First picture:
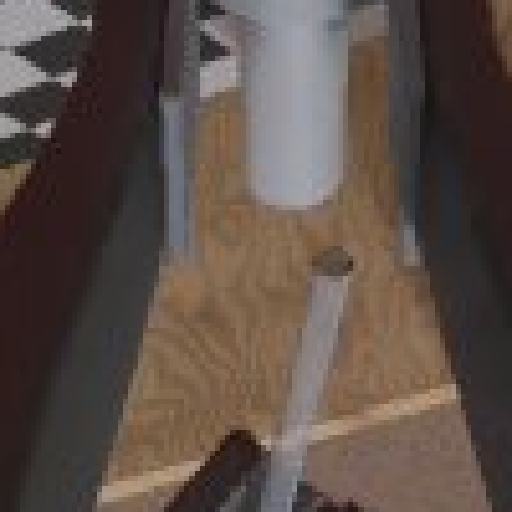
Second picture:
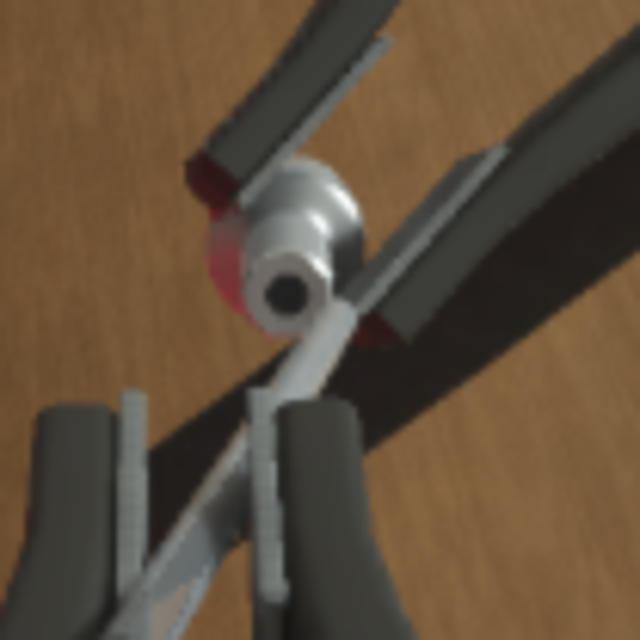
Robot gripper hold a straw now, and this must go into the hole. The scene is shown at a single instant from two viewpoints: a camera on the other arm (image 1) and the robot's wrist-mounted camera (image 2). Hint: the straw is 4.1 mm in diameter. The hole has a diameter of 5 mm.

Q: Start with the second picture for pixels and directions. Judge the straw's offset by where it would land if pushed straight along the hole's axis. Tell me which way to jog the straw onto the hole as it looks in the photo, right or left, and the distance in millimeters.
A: Left, 5 millimeters
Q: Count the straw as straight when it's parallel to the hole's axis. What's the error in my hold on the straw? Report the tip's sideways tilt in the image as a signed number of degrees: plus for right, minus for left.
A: 8°
